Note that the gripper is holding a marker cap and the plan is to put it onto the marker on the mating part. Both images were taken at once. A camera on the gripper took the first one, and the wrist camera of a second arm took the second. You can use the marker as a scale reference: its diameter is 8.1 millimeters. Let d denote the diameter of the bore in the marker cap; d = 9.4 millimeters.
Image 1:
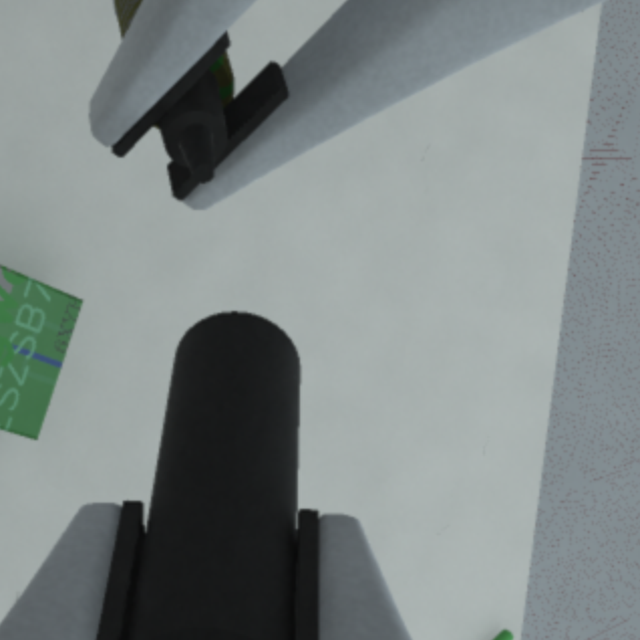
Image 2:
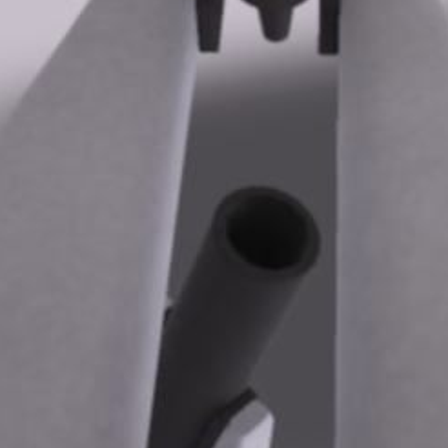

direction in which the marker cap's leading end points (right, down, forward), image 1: [0.00, -0.66, 0.75]
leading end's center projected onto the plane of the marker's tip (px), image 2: (262, 28)
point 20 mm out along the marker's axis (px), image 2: (278, 171)
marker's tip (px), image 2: (275, 32)
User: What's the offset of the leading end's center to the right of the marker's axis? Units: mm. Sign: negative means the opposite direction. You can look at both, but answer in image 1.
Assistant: -1.1
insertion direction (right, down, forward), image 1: [-0.20, -0.80, 0.57]
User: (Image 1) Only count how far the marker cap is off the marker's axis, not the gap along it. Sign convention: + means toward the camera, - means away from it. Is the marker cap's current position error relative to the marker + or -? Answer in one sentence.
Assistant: The error is +.
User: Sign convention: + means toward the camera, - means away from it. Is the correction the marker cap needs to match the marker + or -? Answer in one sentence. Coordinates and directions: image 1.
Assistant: The correction is -.
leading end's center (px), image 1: (237, 366)
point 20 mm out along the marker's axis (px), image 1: (232, 293)
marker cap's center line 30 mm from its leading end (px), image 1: (218, 567)
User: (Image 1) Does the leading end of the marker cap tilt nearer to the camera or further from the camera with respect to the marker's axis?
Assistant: further
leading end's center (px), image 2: (268, 231)
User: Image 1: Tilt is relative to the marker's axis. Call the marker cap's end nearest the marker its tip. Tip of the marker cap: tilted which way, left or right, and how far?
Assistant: 9° to the right
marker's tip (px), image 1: (203, 173)
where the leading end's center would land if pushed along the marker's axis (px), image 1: (192, 170)
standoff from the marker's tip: 31.1 mm
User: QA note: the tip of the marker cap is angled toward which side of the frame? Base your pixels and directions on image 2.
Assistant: Right
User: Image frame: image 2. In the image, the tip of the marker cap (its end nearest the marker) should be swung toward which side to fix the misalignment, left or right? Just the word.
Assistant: left
